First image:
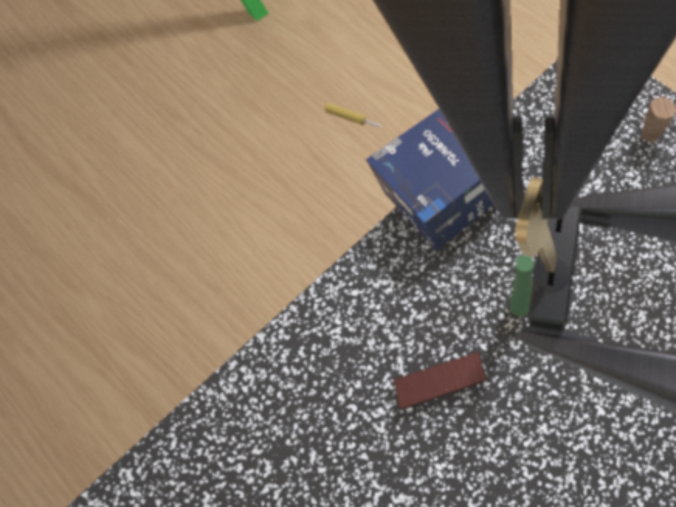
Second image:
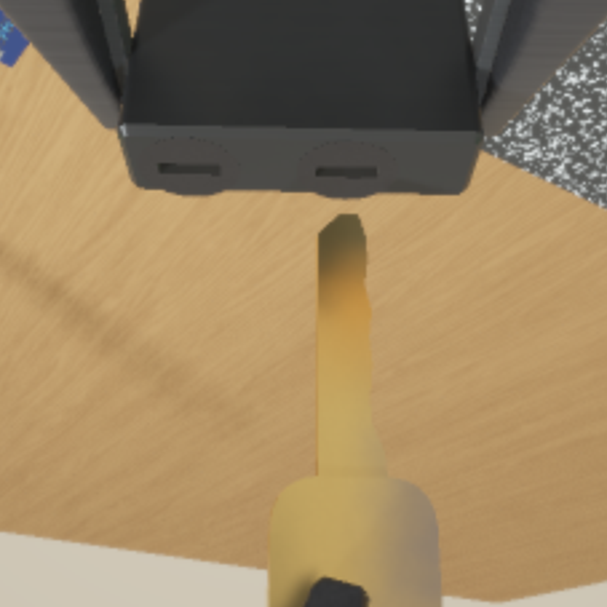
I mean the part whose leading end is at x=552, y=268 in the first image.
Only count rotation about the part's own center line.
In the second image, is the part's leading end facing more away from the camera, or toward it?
away
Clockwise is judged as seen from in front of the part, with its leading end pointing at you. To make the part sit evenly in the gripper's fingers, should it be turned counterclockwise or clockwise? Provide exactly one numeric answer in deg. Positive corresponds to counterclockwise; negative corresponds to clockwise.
-15
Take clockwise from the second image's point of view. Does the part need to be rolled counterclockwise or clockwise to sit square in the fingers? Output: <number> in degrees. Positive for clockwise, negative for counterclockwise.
-15
